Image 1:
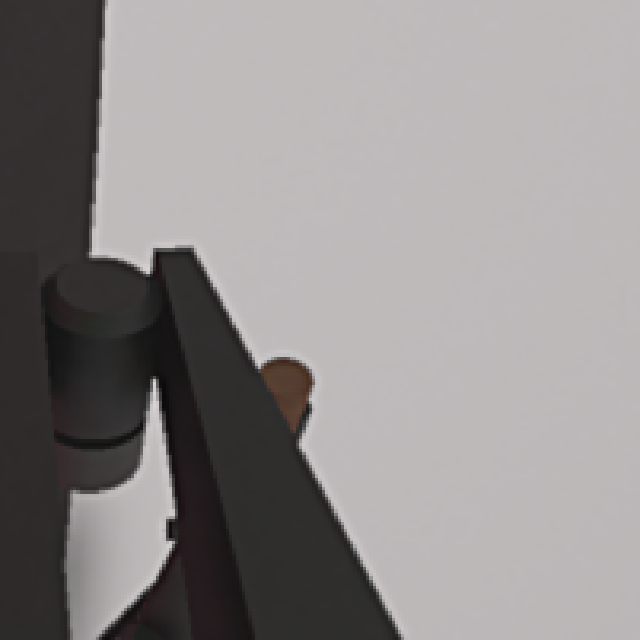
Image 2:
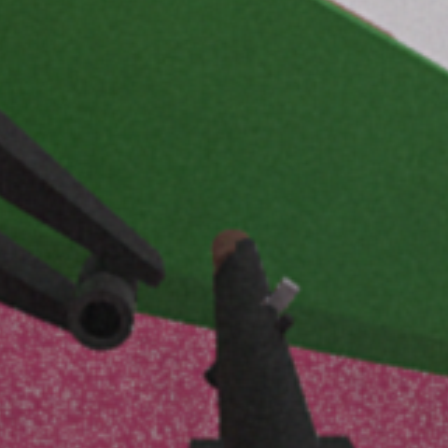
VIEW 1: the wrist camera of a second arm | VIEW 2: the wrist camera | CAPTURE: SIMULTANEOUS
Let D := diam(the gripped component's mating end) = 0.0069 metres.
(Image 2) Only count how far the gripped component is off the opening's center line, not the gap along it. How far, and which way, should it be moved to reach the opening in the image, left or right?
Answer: 22 mm left
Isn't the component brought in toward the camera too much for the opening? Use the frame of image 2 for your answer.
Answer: Yes
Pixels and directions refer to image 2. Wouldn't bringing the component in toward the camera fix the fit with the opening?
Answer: No
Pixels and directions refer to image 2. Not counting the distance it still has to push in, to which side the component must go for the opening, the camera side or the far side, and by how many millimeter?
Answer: To the far side, 15 mm.
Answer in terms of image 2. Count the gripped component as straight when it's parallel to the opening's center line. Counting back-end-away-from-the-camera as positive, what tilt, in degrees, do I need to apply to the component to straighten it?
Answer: -6 degrees
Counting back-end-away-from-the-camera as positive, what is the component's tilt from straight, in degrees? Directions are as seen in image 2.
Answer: 6 degrees
